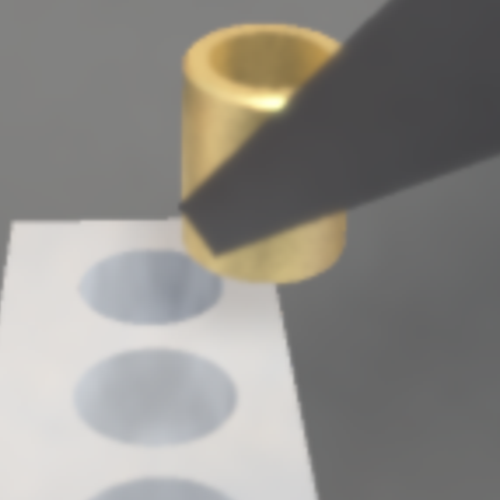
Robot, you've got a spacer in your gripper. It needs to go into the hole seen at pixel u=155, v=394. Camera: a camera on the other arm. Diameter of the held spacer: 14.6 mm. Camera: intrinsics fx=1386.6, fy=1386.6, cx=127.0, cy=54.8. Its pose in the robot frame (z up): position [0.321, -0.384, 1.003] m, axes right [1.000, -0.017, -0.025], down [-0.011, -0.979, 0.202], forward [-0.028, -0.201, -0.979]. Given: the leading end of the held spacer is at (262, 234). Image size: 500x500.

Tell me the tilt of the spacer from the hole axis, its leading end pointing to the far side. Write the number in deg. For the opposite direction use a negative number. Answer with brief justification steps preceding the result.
Leading end at (262, 234)
10 mm back along its center line: (266, 138)
If it were straight, that would be at (264, 133)
The difference has a component of 4.7 px to the near side
At about 4.95 px/mm, that's 4.7 / 4.95 = 0.9 mm
Its rear end leans asin(0.9 / 10) = 5° that way, so its leading end points to the far side
Answer: 5
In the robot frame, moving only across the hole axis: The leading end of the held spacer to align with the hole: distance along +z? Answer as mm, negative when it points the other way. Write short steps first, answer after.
Move right ≈ -9.6 mm, along [1.00, -0.01, 0.03]
Move to the far side ≈ -4.8 mm, along [0.03, 0.18, -0.98]
z: -9.6 × 0.03 + -4.8 × -0.98 = 4.4 mm
Answer: 4.4
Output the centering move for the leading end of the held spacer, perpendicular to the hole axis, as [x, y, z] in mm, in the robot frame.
[-9.8, -0.8, 4.4]
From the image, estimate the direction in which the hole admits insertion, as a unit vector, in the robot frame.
[0.00, -0.98, -0.18]
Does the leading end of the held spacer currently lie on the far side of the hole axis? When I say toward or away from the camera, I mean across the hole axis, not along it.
yes
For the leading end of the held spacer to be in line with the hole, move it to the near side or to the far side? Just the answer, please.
near side
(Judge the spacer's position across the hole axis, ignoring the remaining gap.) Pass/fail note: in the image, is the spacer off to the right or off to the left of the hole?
Off to the right
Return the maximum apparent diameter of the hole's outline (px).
164 px
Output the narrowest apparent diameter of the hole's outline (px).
98 px
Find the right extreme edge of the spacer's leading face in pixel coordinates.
(343, 236)
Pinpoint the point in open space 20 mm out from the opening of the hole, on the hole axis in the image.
(152, 198)
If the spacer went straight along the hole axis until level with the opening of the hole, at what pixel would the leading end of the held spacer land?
(260, 365)
